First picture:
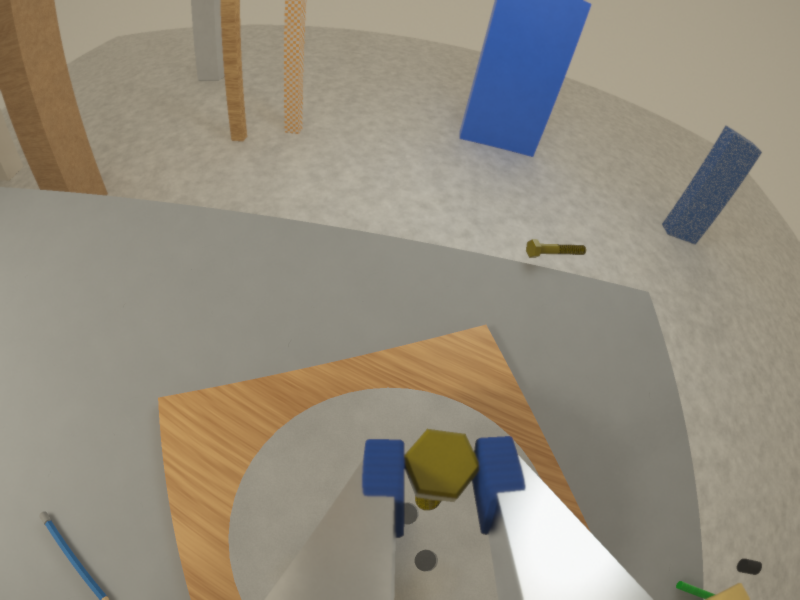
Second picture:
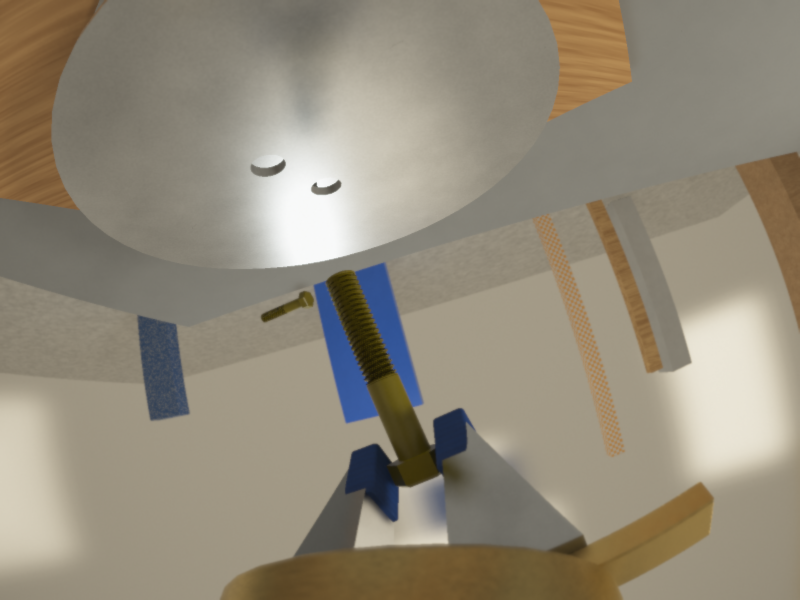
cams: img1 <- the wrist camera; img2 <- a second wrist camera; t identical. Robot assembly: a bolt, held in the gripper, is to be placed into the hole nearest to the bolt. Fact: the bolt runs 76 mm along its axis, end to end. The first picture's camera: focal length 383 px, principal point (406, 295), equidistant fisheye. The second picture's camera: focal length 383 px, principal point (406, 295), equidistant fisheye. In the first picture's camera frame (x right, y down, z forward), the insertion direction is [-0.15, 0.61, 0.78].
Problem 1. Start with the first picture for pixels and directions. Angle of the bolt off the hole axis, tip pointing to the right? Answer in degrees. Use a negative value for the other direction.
9

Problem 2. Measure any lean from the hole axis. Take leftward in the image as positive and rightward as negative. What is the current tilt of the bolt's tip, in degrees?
-9°

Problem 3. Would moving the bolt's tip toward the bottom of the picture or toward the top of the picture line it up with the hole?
Down
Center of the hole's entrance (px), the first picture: (407, 513)
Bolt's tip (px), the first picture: (427, 498)
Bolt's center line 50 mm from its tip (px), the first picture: (435, 479)
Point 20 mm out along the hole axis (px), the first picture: (413, 509)
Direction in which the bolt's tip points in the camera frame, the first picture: [0.00, 0.61, 0.79]
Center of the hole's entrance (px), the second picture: (326, 186)
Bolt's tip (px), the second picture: (340, 277)
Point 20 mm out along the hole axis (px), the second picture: (335, 231)
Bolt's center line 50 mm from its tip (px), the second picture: (394, 407)
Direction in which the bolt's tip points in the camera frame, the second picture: [-0.40, -0.88, 0.27]
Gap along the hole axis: 36.2 mm
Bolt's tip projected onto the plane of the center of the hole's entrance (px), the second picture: (322, 194)
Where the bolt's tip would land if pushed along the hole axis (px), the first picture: (414, 507)

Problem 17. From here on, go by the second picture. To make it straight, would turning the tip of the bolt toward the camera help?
Yes

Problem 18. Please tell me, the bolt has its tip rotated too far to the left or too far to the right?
Too far to the left.

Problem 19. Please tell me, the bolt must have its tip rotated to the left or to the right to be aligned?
To the right.
